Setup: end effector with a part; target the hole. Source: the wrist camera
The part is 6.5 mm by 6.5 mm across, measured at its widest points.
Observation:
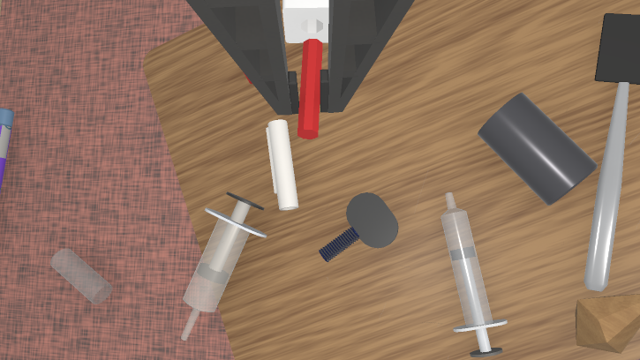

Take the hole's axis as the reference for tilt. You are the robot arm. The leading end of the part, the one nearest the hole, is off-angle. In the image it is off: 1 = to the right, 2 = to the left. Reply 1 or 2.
1
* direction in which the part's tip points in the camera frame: [0.05, -0.95, 0.31]
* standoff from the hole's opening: 7.1 mm
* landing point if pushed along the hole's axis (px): (312, 26)
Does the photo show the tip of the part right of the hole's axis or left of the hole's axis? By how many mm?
right, 0.3 mm
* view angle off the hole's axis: 54 deg
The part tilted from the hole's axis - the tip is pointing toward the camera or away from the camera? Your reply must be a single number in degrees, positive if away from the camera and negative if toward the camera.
3
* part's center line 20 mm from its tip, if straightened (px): (313, 99)
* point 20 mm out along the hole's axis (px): (312, 79)
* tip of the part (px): (313, 45)
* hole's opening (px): (312, 26)
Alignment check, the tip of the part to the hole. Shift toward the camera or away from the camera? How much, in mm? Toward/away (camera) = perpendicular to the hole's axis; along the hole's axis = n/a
toward, 0.2 mm
